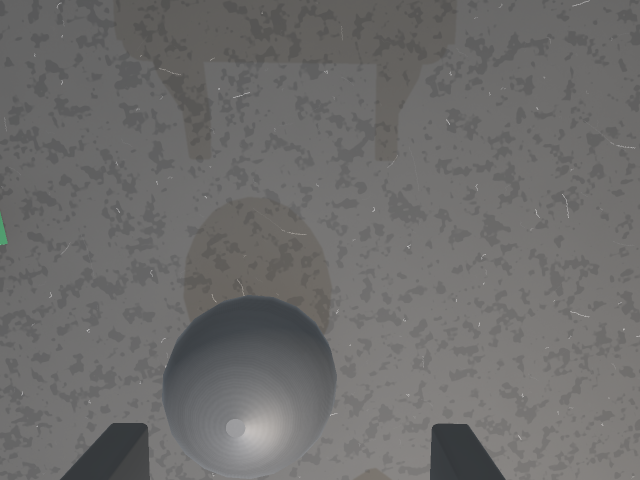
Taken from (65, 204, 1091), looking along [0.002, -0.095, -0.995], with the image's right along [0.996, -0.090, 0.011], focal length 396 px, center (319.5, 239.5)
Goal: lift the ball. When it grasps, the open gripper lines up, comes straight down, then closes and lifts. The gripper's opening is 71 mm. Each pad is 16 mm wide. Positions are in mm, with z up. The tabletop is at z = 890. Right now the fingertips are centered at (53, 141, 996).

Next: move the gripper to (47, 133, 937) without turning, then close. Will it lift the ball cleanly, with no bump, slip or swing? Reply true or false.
false
